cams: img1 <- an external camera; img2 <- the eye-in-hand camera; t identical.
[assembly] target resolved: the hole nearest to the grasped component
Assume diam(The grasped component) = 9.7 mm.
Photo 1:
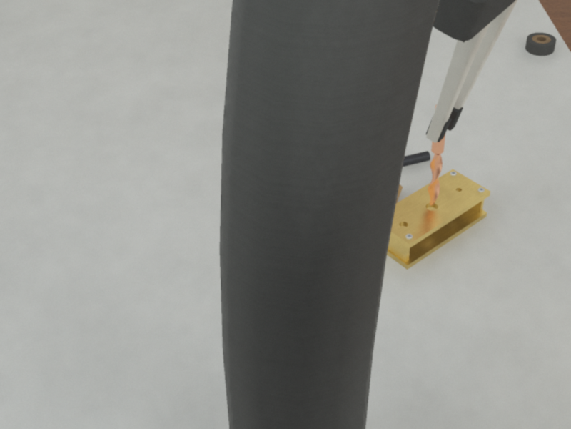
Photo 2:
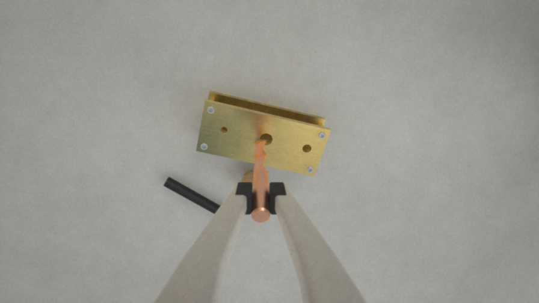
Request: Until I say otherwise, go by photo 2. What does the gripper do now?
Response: Shift the grasped component 3.9 mm to the right and 1.8 mm nearer to the camera. Then push it straight in.
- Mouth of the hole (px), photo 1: (431, 206)
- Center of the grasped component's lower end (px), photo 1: (432, 202)
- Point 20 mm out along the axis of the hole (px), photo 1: (433, 187)
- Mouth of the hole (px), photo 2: (266, 139)
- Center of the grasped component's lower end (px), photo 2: (261, 142)
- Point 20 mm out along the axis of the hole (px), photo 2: (266, 150)
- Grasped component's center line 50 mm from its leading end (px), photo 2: (260, 174)
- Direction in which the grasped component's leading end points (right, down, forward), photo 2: [-0.01, -0.43, 0.90]
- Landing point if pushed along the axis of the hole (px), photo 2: (261, 141)
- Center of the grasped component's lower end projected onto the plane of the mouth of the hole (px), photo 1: (432, 203)

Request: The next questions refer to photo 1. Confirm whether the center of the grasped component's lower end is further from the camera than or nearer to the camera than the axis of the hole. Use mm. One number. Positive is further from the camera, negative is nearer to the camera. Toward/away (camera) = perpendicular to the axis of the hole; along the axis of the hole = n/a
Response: 4.3

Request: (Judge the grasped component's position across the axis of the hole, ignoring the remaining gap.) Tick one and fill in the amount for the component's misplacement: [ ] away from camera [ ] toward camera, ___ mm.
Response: Away from camera, 4.3 mm
